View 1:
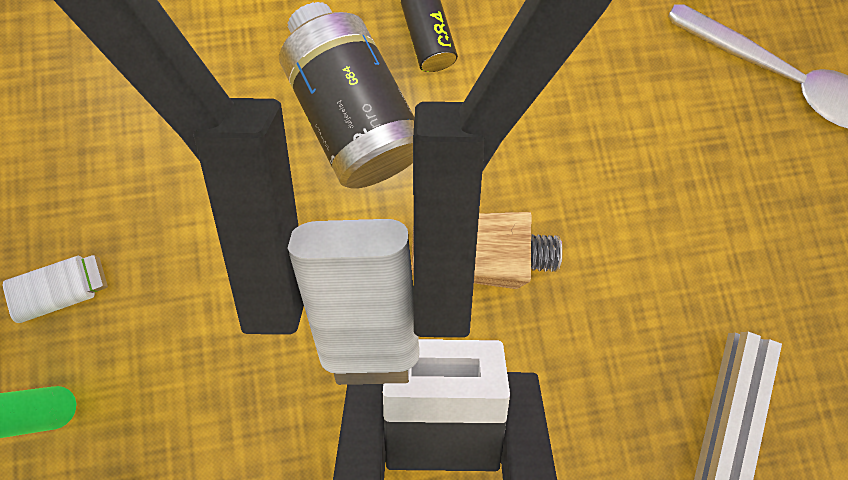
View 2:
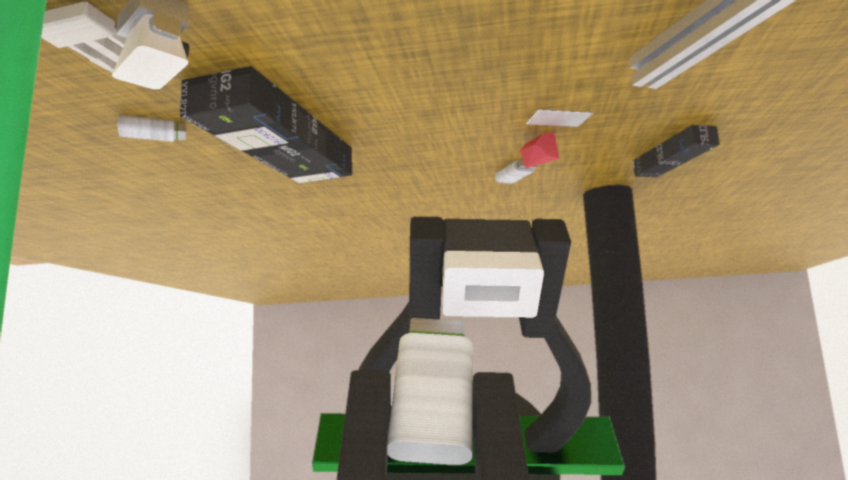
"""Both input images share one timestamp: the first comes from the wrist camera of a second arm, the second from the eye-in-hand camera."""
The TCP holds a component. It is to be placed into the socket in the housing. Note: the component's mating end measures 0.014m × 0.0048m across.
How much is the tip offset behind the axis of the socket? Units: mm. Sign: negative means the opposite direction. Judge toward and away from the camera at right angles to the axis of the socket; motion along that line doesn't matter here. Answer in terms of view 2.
+5.1
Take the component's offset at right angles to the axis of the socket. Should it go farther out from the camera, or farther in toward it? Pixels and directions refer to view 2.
Farther in toward the camera, 5.1 mm.
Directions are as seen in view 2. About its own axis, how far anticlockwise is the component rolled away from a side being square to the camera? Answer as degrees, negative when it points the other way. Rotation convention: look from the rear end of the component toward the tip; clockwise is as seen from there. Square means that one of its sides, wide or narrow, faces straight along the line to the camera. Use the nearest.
0
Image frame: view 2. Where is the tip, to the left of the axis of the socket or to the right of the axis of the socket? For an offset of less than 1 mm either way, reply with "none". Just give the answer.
left
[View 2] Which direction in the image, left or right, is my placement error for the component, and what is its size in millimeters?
Left, 15.0 mm
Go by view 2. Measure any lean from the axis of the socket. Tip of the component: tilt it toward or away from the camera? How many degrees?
Away, 7°
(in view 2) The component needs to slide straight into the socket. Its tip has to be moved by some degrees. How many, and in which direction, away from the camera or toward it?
7 degrees, away from the camera.
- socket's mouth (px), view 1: (445, 367)
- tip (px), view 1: (373, 374)
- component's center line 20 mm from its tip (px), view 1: (360, 305)
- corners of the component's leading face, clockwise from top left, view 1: (341, 365), (408, 363), (407, 383), (338, 384)
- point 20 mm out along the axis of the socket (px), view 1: (448, 293)
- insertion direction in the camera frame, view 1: [-0.02, 0.83, 0.56]
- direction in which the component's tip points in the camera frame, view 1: [0.05, 0.75, 0.66]
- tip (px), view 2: (437, 325)
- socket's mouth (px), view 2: (492, 293)
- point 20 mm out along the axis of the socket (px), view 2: (500, 347)
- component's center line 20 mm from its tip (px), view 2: (433, 390)
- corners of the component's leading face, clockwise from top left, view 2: (412, 317), (463, 321), (462, 332), (412, 329)
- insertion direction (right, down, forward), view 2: [-0.01, -0.55, 0.83]
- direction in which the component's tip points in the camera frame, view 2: [0.06, -0.66, 0.75]
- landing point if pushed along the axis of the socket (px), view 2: (437, 312)
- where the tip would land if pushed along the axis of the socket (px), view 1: (374, 391)
